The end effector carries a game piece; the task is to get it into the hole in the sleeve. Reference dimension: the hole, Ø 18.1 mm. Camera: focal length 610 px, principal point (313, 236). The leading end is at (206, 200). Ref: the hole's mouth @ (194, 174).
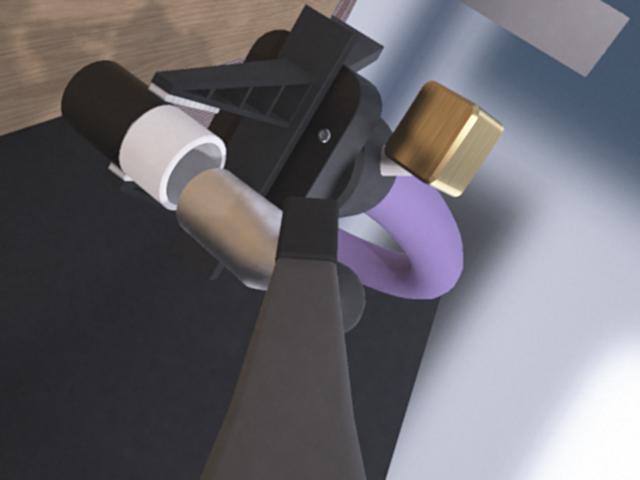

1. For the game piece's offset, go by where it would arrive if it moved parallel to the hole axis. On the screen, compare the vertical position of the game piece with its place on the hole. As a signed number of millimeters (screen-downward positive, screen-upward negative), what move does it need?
-3.1 mm

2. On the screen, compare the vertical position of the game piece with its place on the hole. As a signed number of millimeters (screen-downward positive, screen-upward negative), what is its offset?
+3.1 mm

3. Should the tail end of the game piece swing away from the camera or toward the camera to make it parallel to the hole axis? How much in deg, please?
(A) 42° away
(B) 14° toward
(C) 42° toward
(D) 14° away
D

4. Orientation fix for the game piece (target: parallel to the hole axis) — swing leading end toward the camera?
yes

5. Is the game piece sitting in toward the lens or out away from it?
in
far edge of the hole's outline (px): (209, 186)
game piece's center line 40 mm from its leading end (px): (320, 294)
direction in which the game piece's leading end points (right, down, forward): [-0.66, -0.50, 0.55]
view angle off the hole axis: 58°
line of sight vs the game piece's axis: 46°
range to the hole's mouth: 15.3 cm
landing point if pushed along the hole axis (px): (182, 180)
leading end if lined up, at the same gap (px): (219, 193)
